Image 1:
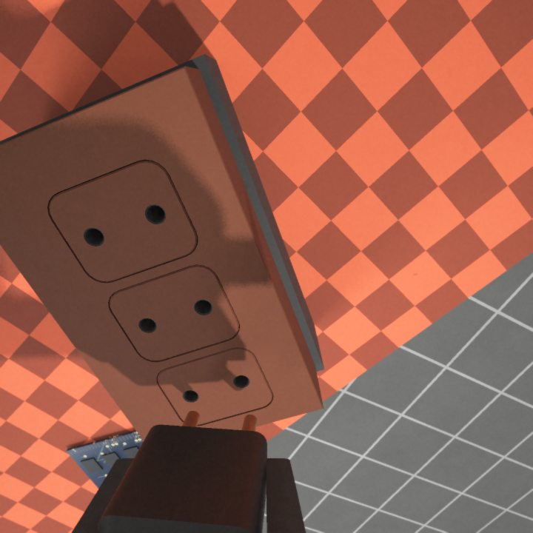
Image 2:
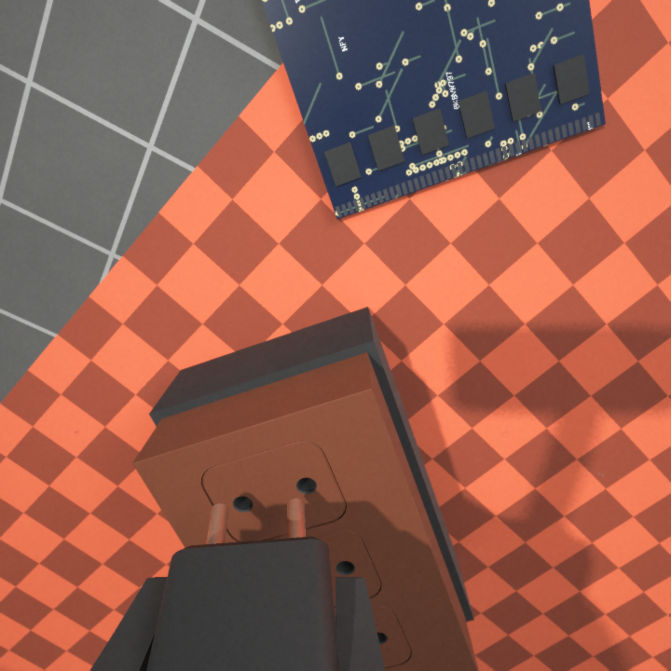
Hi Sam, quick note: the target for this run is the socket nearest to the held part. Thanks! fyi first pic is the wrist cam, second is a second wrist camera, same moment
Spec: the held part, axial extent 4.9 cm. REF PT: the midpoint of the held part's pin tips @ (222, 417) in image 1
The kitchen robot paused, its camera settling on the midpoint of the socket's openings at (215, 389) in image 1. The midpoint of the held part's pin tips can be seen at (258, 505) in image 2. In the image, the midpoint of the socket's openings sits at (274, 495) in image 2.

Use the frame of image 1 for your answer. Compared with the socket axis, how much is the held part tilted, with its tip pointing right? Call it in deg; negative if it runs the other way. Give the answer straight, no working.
7

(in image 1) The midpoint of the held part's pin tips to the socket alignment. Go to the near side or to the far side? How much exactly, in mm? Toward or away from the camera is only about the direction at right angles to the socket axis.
Near side, 3.6 mm

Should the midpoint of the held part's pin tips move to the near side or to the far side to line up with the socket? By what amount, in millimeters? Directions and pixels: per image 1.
Near side, 3.6 mm

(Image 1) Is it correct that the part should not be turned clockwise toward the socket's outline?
Yes

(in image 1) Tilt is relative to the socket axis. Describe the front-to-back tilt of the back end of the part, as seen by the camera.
Leaning toward the camera

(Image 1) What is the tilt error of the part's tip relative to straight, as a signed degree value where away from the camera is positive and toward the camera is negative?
+9°
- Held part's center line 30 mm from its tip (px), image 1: (198, 495)
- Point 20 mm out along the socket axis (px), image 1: (208, 438)
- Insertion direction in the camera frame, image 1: [-0.01, -0.44, 0.90]
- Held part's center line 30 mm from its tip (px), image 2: (251, 627)
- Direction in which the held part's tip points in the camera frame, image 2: [-0.09, -0.52, 0.85]
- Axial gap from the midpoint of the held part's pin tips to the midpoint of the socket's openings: 8.5 mm
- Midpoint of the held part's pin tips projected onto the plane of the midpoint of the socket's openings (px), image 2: (263, 483)
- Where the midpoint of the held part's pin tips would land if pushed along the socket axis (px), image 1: (224, 397)
